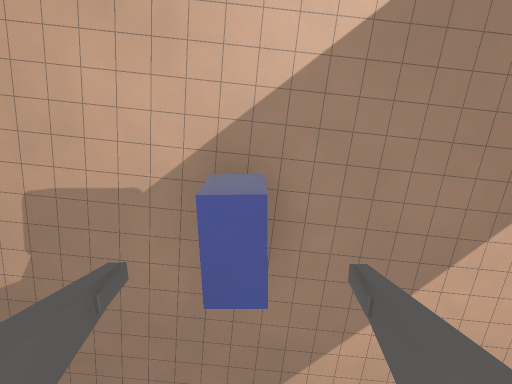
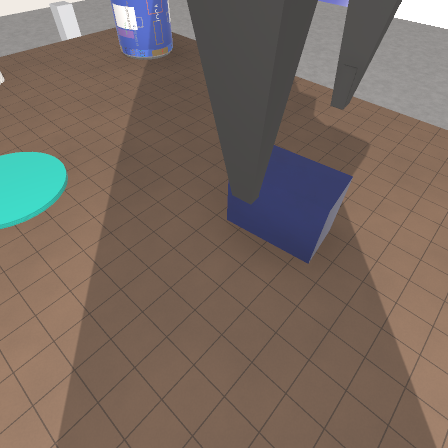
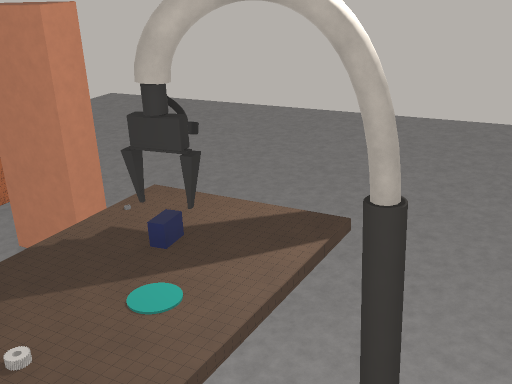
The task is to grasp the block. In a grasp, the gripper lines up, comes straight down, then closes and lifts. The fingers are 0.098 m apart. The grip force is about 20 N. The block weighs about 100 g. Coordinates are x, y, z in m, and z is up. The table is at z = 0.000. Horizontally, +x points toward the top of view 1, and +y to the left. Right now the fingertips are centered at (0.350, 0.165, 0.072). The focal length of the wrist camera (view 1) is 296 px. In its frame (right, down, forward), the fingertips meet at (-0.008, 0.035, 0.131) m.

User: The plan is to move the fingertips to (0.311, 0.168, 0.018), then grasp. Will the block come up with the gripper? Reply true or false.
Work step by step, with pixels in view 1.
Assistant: Open fingertips: (165, 280) and (315, 281)
Their height above the table: 0.018 m
Way in: clear.
The fingers overlap it by 0.031 m from their tips.
Width at the pads: 0.034 m
Once gripped, the pads press on it head-on.
Weight: about 100 g
Center of mass: (237, 235), 0.032 m horizontally from the middle of where it's gripped
The pads can hold that.
Answer: true

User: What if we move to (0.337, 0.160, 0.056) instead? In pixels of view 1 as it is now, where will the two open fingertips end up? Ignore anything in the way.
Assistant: (155, 276) and (348, 277)

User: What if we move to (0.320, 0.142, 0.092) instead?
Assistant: (172, 361) and (415, 364)

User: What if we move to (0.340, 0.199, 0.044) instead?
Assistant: (91, 259) and (270, 260)

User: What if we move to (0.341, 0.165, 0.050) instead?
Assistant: (147, 263) and (335, 265)
